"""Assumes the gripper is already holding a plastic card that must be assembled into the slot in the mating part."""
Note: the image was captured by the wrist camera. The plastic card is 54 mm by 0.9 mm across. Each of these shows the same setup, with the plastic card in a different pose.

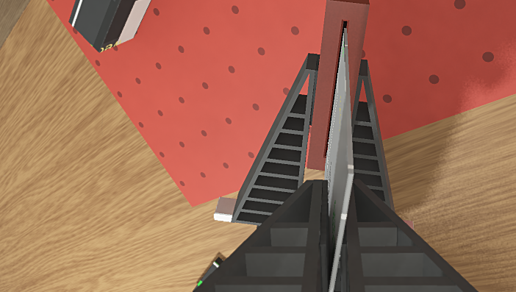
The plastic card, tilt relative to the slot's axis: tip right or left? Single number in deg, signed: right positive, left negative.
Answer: -0.4
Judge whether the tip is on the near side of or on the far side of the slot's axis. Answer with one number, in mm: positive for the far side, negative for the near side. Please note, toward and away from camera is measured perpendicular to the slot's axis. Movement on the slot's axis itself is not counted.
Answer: 0.0
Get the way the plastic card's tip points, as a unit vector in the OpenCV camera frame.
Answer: [0.07, -0.44, 0.89]
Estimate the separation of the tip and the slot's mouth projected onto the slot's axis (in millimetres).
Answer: 7.1

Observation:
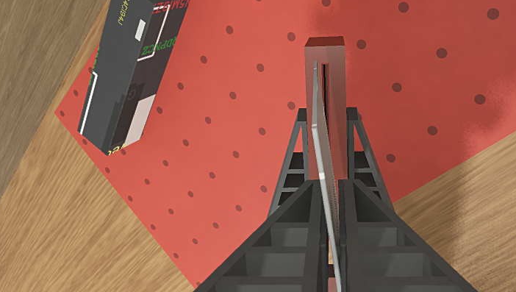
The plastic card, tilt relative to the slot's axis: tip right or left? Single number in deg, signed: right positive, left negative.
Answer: -1.9
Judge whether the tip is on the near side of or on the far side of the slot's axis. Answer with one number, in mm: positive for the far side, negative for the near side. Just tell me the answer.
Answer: -2.5
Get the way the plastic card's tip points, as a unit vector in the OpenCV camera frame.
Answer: [0.03, -0.25, 0.97]
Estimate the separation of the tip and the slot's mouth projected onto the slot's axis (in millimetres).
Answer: 3.9

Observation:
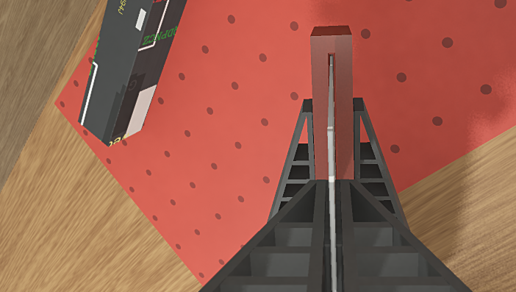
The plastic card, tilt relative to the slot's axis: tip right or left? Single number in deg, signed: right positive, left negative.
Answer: 0.0
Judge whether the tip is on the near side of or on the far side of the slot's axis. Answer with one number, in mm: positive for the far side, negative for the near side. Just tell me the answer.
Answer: +0.1
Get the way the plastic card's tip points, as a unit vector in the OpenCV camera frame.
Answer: [0.06, -0.27, 0.96]
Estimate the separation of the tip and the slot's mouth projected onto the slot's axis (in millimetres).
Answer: 1.9

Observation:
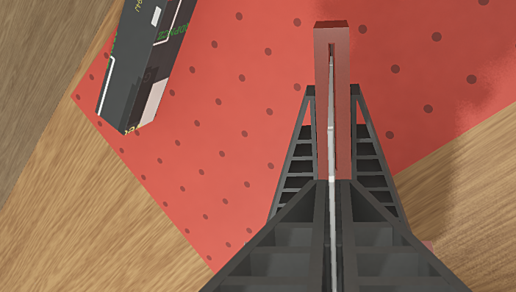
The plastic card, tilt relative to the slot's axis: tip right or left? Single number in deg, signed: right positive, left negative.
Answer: 0.0
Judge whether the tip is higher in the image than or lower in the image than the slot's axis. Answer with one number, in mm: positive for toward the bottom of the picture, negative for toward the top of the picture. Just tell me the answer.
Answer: +0.2
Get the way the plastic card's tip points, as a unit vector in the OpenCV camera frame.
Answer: [0.06, -0.27, 0.96]
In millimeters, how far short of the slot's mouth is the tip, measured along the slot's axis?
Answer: Can't tell exactly when looking along the axis: about 25 to 46 mm. A look from the side would settle it.

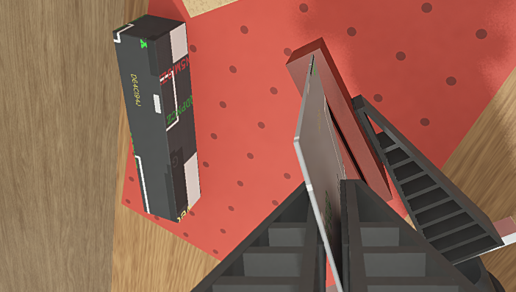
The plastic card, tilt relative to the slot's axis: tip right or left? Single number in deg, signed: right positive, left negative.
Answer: -0.4
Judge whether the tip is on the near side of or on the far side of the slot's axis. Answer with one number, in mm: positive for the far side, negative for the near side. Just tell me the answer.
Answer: -7.3
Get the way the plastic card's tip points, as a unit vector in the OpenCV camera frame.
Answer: [0.05, -0.30, 0.95]
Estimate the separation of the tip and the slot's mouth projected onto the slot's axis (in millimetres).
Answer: 12.3
